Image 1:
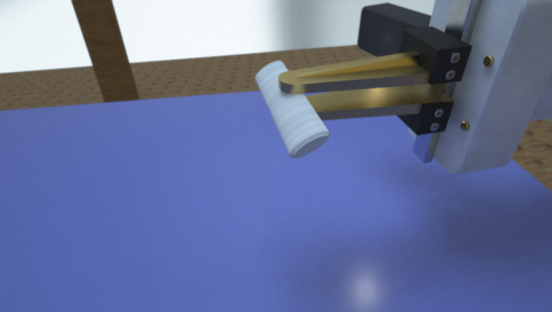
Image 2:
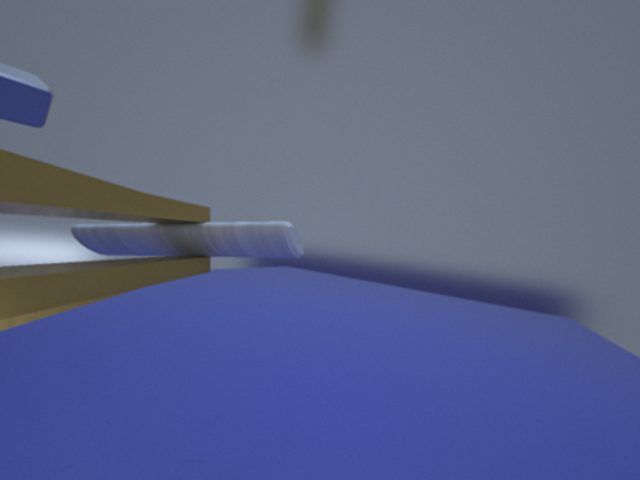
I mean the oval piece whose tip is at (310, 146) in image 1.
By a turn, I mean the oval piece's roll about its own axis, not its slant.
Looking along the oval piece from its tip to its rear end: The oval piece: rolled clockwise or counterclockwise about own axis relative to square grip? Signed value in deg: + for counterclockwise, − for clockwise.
29.5
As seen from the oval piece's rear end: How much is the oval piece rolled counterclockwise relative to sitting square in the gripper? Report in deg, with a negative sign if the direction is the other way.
-29.5
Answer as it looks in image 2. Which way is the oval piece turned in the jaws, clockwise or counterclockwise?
Clockwise
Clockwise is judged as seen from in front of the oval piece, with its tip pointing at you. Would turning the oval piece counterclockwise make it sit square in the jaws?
No
